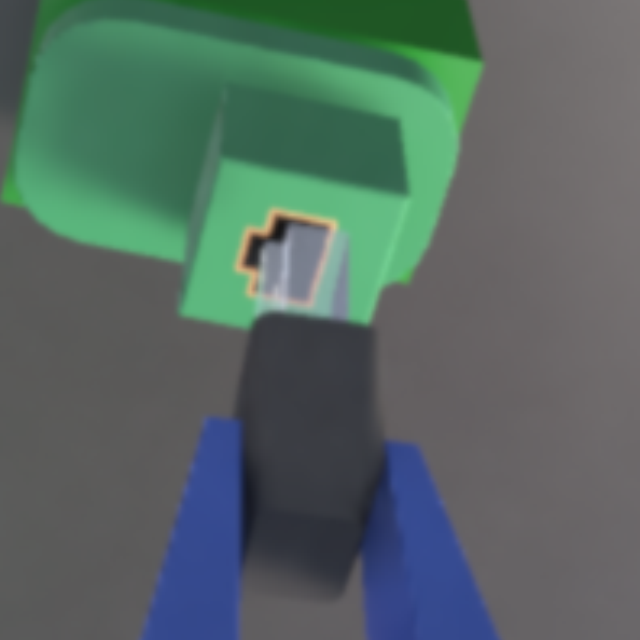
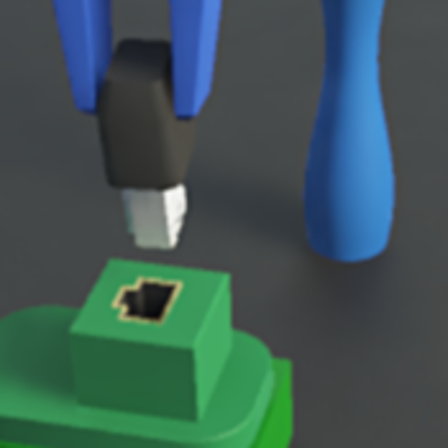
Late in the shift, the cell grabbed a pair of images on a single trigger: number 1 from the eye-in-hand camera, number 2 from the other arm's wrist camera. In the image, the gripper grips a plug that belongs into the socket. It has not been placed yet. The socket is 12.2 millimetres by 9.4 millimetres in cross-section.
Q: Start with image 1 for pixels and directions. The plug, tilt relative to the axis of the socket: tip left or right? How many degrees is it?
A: right, 2°
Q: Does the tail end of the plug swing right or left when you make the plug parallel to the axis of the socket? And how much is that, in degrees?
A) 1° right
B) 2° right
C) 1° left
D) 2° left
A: B
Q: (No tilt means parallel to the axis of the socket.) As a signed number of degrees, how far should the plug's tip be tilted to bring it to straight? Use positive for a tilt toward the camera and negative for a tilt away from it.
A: -7°
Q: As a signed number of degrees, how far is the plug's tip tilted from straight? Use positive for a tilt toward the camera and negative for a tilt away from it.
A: +7°
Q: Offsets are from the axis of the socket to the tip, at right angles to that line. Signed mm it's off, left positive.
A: -2.2 mm
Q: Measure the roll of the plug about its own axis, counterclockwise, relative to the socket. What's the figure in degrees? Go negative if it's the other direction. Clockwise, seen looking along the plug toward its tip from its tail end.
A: +5
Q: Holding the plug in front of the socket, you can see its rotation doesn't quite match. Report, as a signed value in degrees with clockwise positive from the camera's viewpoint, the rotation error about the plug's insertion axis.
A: -5 degrees
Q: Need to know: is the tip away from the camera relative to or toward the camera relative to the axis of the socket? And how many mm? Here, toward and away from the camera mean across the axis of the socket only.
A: toward, 7.8 mm
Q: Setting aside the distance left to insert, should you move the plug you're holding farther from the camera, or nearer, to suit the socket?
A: Farther
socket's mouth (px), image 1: [291, 258]
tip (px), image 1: [310, 263]
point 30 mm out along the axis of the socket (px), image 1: [291, 447]
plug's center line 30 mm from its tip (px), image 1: [302, 499]
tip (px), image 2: [161, 227]
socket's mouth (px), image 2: [150, 300]
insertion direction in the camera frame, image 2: [-0.01, 0.76, 0.65]
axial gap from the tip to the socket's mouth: 10.8 mm
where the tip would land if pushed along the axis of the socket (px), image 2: [164, 276]
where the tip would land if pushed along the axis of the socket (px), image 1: [309, 205]
